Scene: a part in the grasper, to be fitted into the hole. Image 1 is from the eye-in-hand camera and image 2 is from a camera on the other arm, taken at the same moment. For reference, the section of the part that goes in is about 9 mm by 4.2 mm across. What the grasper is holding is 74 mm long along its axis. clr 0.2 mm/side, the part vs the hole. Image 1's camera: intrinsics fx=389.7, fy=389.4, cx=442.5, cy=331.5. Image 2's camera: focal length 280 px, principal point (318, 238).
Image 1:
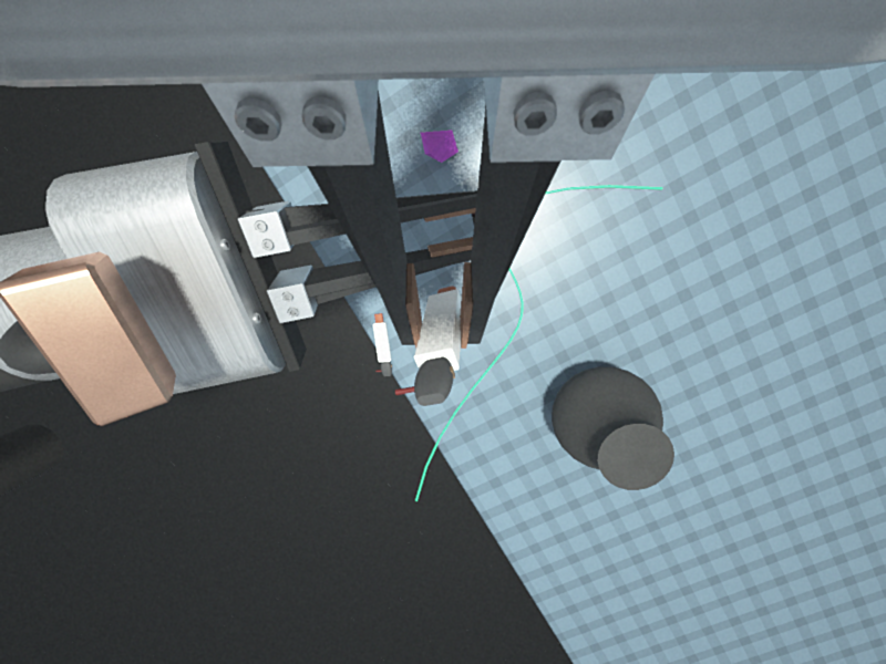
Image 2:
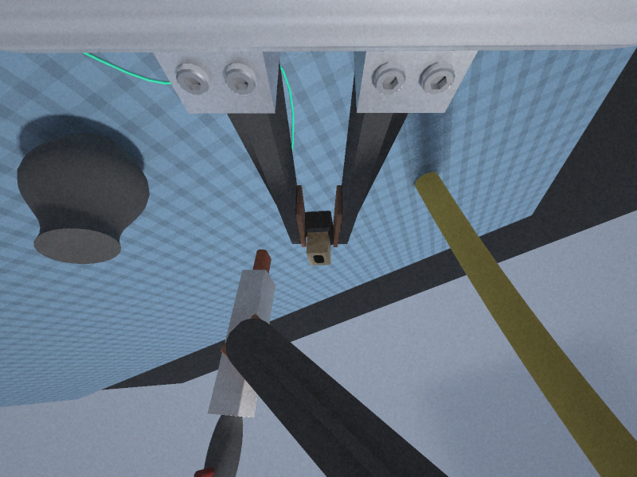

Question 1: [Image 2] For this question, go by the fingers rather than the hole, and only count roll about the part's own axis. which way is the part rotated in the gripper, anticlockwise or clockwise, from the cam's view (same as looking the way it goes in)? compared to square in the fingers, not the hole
anticlockwise
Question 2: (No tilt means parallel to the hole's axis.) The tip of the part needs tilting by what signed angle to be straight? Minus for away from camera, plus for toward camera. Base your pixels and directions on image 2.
+5°
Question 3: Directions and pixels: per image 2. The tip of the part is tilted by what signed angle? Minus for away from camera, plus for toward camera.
-5°
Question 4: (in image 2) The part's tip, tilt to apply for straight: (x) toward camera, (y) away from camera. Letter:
x
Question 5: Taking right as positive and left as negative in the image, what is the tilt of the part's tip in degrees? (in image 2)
3°
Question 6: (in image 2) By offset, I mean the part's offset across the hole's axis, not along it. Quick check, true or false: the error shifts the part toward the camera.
True
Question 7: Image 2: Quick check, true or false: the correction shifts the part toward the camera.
False
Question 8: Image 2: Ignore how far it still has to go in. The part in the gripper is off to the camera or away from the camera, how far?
To the camera, 23.5 mm.
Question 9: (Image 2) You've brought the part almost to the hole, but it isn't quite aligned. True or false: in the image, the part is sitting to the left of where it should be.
True
